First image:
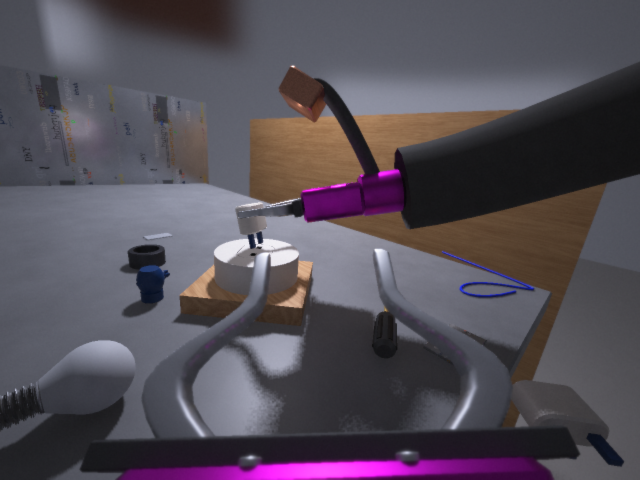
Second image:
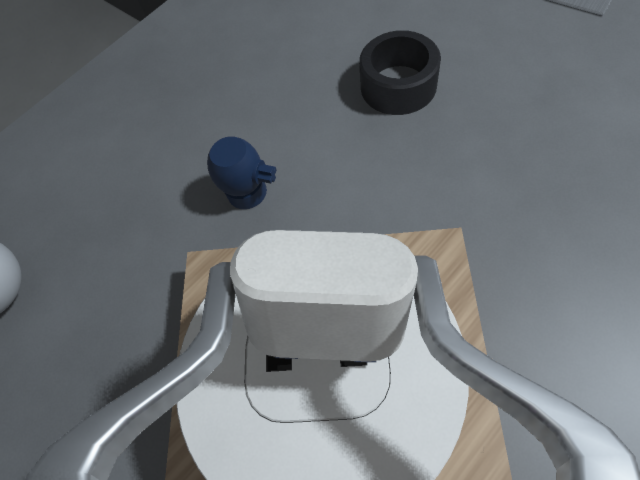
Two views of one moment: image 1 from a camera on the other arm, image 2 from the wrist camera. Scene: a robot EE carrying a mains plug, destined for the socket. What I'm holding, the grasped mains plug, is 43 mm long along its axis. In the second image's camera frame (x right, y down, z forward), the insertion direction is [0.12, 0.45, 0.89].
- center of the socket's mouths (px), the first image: [256, 250]
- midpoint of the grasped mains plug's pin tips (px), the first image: [257, 245]
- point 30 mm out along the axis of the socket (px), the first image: [256, 222]
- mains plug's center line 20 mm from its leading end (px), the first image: [253, 226]
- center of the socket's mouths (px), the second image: [315, 359]
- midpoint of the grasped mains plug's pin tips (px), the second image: [326, 354]
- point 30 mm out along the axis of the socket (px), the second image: [300, 330]
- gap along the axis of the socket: 4.5 mm
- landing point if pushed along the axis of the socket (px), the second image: [327, 358]
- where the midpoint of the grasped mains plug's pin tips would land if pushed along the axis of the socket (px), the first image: [257, 249]
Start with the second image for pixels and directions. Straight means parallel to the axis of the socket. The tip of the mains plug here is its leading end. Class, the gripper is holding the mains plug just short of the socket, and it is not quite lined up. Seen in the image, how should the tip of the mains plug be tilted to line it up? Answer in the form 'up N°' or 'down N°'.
up 14°
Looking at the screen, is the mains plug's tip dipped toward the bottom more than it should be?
Yes
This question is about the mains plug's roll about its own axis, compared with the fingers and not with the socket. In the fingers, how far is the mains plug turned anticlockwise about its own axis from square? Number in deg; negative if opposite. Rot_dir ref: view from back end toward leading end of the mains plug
-5
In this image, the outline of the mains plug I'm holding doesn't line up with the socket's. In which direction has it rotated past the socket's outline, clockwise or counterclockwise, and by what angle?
Clockwise, 5°.
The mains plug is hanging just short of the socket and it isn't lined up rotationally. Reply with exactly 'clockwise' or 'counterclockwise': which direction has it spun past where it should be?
clockwise
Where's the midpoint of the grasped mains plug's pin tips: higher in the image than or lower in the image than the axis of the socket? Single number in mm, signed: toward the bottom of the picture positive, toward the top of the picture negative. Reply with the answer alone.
-0.2
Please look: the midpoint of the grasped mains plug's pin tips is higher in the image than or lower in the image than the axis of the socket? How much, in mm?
0.2 mm higher
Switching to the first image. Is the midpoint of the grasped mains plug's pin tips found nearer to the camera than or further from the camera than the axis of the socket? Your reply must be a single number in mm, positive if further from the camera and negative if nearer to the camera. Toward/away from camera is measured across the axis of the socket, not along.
+3.4
